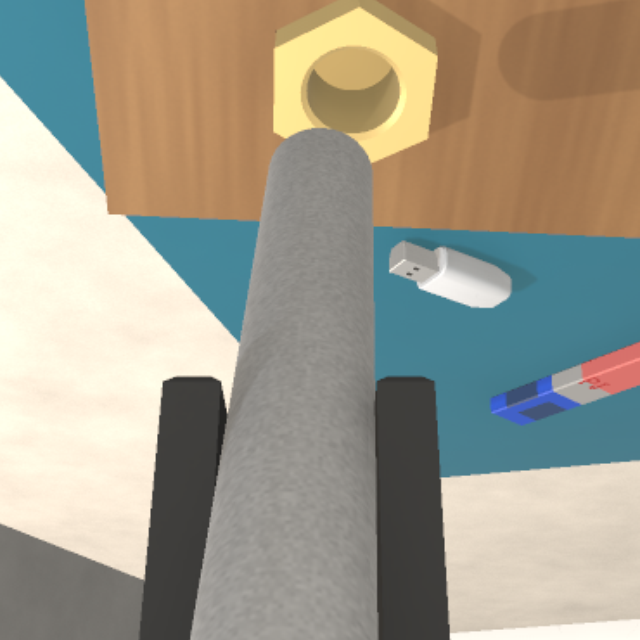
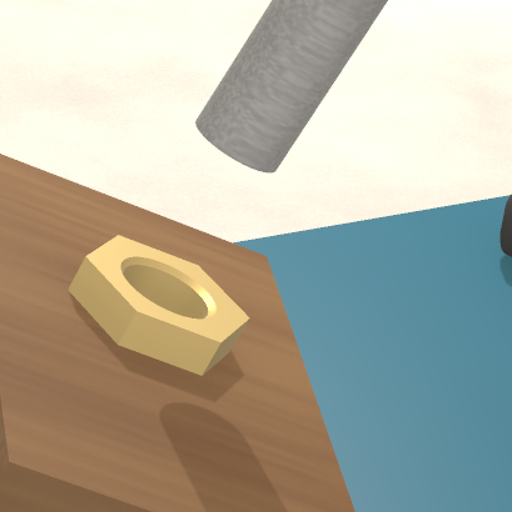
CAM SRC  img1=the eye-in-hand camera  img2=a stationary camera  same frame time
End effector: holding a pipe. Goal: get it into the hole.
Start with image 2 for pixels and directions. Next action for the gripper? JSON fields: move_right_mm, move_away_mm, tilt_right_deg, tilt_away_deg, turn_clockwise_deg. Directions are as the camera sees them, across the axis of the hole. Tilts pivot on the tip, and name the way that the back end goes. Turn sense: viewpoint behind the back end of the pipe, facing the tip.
{"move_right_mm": 1.6, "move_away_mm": -4.6, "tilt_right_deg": -4, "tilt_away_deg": -3, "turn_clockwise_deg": 0}
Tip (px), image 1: (320, 175)
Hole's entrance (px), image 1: (353, 95)
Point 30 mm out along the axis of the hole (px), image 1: (355, 198)
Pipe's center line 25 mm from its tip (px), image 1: (313, 271)
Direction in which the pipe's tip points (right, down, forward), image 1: [0.03, -0.58, 0.81]
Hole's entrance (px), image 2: (168, 287)
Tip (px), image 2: (236, 145)
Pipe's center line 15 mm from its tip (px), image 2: (287, 65)
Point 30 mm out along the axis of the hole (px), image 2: (256, 129)
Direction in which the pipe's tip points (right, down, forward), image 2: [-0.47, 0.76, 0.45]
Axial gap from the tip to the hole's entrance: 25 mm
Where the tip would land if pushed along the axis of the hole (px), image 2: (165, 273)
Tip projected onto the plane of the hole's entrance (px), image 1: (323, 93)
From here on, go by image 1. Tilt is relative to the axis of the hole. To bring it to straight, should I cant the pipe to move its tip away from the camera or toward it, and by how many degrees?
Tip toward the camera, 4°
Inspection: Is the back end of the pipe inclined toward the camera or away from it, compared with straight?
The back end is inclined 4° toward the camera.
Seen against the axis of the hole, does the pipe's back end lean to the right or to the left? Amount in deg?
1° left
